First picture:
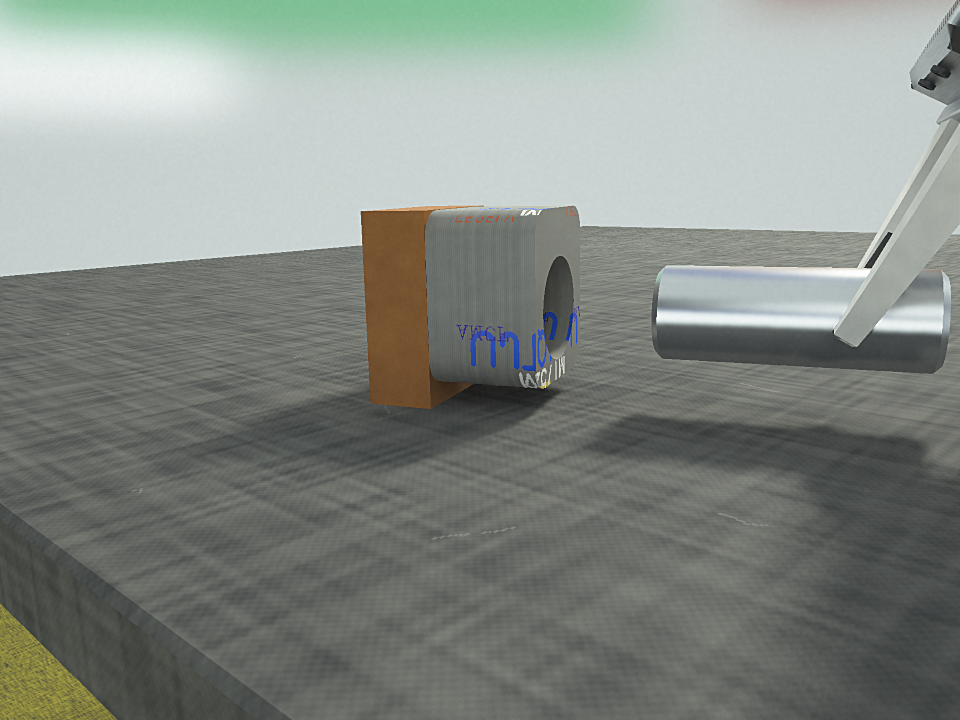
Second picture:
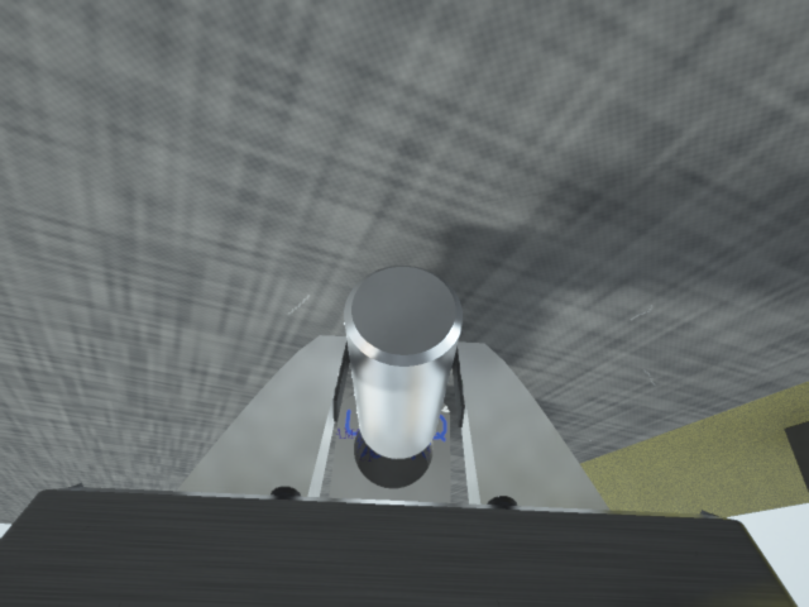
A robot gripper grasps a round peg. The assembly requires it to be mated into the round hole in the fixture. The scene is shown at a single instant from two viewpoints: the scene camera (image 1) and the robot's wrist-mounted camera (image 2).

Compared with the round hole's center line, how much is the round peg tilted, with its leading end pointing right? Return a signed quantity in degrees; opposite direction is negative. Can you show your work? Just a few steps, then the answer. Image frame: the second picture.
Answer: Leading end at (398, 420)
50 mm back along its center line: (401, 363)
If it were straight, that would be at (401, 363)
The difference has a component of 0.1 px right
At about 3.31 px/mm, that's 0.1 / 3.31 = 0.0 mm
Its back end leans asin(0.0 / 50) = 0° that way
Answer: 0

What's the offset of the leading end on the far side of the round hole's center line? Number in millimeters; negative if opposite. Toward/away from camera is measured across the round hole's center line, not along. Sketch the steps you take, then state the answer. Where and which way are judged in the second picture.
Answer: The second picture: leading end at (398, 420), round hole at (393, 447)
The first picture: leading end at (659, 311), round hole at (559, 307)
Let g be the gap along the axis, d the offset away from the second picture's camera, and s the offset to the right in the second picture
s ≈ 1.4 mm
In the second picture it looks 9.8 mm out along the axis: 0.29 g + 0.96 d - 0.01 s = 9.8
In the first picture it looks 32.2 mm out along the axis: 0.96 g + 0.05 d - 0.29 s = 32.2
Solving: g = 34.0 mm, d = 0.0 mm
Answer: 0.0
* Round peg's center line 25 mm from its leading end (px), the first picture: (739, 314)
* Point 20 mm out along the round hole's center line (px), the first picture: (617, 309)
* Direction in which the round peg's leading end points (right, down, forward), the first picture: [-0.92, -0.06, 0.38]
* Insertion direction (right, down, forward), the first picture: [-0.92, -0.06, 0.38]
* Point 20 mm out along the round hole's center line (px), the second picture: (394, 432)
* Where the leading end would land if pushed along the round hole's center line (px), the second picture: (396, 447)
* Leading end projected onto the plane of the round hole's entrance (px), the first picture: (558, 308)

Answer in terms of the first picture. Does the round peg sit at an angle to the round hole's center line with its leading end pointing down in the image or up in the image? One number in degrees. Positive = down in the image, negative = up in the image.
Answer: 0
